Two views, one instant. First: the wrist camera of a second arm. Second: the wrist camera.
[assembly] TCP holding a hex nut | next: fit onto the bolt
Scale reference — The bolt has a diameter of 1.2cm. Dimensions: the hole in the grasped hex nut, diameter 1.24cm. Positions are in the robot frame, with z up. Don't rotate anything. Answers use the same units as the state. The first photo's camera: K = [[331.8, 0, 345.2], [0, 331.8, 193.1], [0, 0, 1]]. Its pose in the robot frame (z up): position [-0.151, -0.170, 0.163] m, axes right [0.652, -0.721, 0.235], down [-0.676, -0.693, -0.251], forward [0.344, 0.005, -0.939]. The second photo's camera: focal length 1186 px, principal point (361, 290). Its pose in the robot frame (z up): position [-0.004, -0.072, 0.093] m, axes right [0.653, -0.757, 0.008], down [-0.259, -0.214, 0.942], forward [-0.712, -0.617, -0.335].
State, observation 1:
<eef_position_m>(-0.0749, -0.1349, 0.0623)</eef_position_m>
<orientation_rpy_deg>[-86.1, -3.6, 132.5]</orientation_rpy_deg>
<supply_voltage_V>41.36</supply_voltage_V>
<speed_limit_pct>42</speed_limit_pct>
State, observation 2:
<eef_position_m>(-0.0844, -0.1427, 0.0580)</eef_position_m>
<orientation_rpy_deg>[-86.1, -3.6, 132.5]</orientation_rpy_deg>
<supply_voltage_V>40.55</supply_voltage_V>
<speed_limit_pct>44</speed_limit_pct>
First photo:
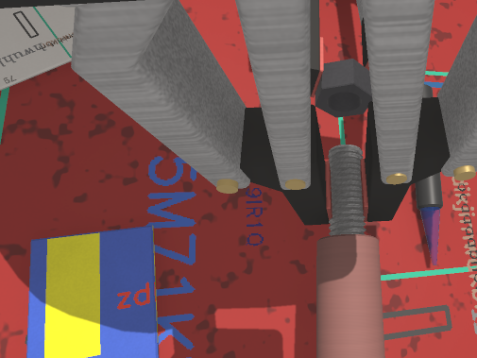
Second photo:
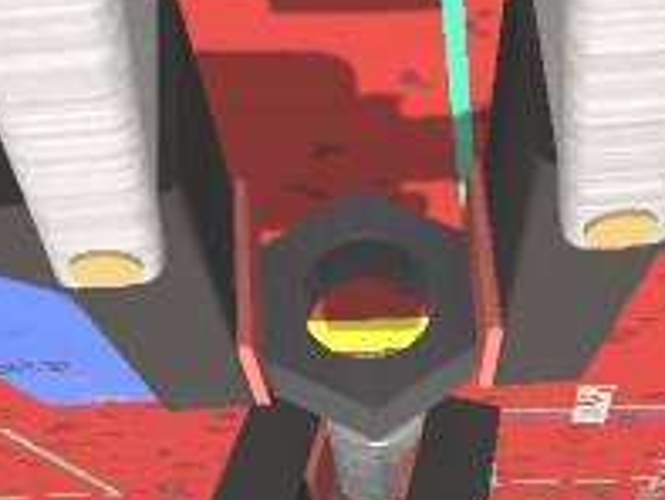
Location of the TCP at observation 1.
(-0.0749, -0.1349, 0.0623)
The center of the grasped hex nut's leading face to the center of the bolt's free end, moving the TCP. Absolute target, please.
(-0.0988, -0.1559, 0.0593)
